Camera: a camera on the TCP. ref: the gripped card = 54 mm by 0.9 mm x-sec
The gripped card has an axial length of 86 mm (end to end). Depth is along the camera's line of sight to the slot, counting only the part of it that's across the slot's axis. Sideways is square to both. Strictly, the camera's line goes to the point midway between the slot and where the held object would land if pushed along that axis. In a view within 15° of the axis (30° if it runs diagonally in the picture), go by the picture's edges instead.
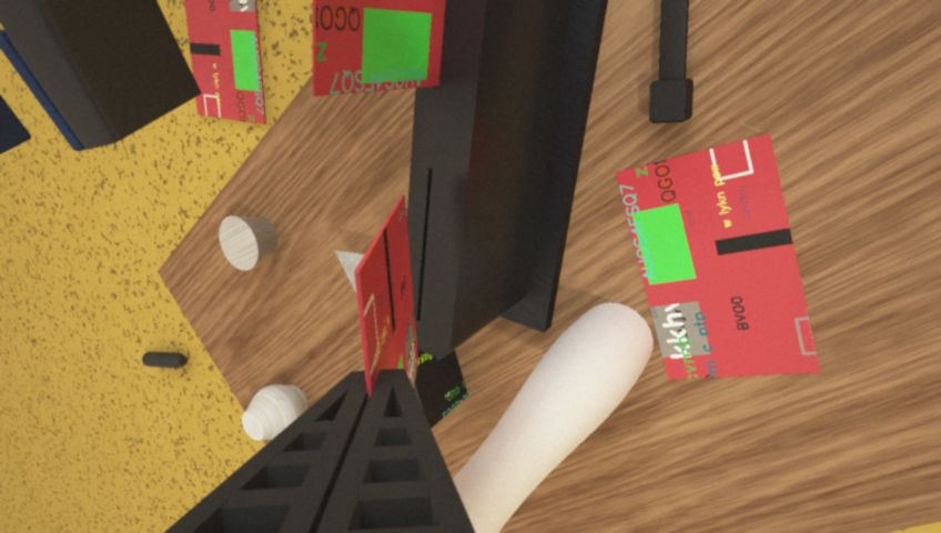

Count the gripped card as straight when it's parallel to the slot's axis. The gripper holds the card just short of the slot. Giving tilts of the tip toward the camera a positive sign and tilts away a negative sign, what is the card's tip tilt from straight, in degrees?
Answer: -30°

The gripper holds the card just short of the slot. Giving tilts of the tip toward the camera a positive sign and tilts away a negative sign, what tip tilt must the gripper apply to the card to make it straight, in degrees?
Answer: +30°

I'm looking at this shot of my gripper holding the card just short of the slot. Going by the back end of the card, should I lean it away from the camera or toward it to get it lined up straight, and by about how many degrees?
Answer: Away from the camera, 30°

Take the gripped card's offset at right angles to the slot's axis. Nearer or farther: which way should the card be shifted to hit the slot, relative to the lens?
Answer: Farther

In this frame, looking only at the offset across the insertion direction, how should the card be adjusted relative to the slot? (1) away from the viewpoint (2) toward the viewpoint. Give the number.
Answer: 1

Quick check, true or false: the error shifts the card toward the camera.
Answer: True

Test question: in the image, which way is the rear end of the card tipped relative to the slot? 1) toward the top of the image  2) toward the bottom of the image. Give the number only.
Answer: 2

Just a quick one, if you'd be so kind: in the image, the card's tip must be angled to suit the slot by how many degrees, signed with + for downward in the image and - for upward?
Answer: +12°

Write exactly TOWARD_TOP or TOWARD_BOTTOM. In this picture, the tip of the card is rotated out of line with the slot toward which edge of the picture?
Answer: TOWARD_TOP

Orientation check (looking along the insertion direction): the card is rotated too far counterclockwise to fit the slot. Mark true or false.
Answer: True

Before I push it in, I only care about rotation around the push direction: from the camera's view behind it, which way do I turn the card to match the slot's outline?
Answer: Clockwise

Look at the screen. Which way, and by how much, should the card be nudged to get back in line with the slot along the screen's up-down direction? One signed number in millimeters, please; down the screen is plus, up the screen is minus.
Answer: -7.1 mm
